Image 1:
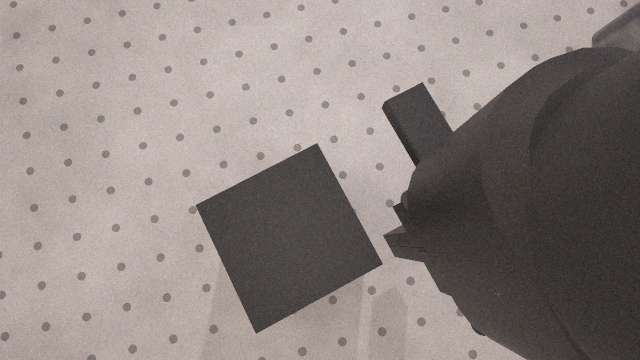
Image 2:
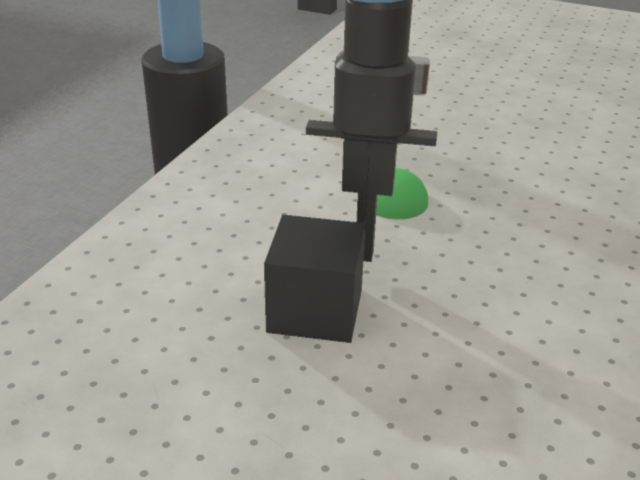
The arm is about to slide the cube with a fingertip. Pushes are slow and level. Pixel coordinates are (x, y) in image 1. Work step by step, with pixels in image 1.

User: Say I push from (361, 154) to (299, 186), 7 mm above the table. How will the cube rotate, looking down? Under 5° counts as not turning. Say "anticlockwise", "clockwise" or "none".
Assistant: Center of mass: (293, 235)
Looking along the push, its line passes 24 mm right of the center of mass.
Pushing on the right turns it counterclockwise.
Answer: anticlockwise
